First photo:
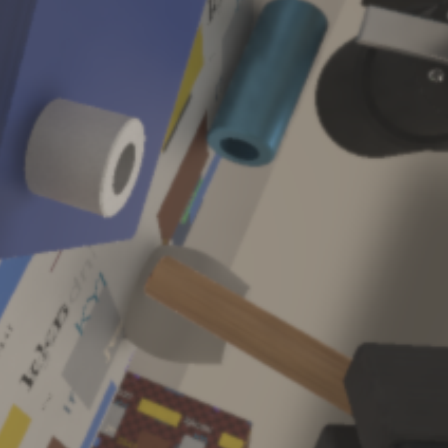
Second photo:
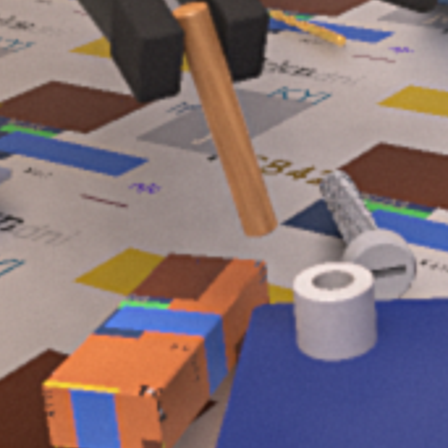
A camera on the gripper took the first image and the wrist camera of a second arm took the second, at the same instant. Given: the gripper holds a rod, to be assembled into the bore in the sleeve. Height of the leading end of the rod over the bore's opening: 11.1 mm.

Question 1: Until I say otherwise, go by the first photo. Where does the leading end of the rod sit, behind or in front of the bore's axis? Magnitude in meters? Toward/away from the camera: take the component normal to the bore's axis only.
0.001 m in front
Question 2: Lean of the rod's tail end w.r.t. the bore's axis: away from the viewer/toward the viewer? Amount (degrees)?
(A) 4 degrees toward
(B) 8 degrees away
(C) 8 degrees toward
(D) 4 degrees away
D
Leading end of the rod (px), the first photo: (154, 273)
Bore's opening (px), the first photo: (124, 169)
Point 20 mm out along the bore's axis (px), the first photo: (239, 202)
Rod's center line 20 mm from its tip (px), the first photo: (265, 337)
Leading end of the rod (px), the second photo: (261, 229)
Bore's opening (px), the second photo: (333, 280)
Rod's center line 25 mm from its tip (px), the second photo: (227, 125)
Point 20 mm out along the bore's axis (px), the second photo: (326, 194)
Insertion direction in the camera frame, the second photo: [0.04, 0.94, 0.35]
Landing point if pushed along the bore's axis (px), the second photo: (266, 276)
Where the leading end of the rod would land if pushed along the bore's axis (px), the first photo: (94, 252)
